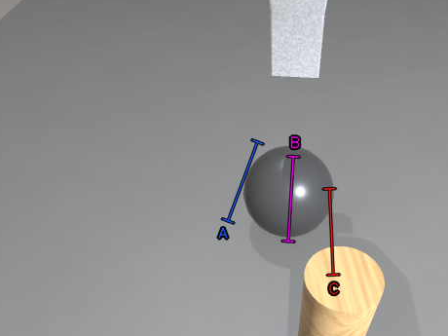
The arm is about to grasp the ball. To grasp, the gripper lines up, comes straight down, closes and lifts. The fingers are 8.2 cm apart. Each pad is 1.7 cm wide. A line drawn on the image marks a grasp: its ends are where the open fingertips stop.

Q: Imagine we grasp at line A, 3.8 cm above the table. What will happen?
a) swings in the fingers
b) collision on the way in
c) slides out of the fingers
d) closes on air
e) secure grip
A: c
